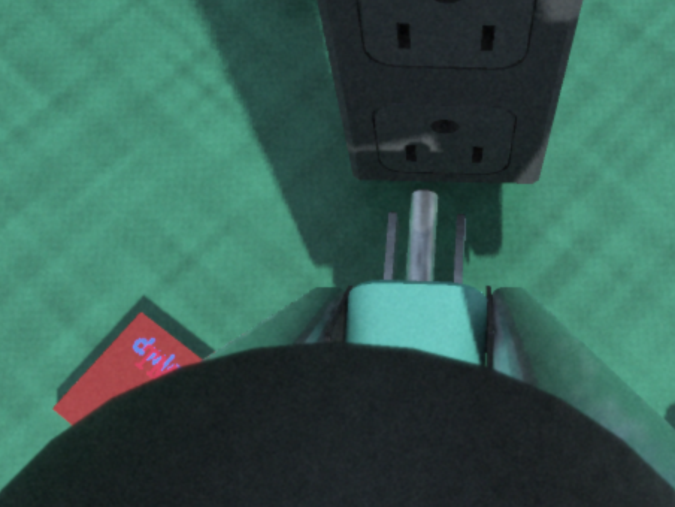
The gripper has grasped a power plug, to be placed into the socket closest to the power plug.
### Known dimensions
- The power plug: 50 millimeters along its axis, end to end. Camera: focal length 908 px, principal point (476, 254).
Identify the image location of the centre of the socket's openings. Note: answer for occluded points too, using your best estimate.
(444, 141)

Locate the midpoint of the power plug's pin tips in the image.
(426, 207)

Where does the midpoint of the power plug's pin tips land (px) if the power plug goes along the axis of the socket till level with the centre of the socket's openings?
(428, 147)

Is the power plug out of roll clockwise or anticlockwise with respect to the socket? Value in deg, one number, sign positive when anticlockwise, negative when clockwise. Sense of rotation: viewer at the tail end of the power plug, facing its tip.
2

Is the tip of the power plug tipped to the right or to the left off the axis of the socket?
right

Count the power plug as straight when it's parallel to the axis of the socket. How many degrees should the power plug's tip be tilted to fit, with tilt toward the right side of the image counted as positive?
-2°

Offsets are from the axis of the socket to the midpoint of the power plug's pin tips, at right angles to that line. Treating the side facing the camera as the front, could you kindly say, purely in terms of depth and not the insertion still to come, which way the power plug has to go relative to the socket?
Toward the front

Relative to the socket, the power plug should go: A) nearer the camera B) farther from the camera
A

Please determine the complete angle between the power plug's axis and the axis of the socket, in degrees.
2°
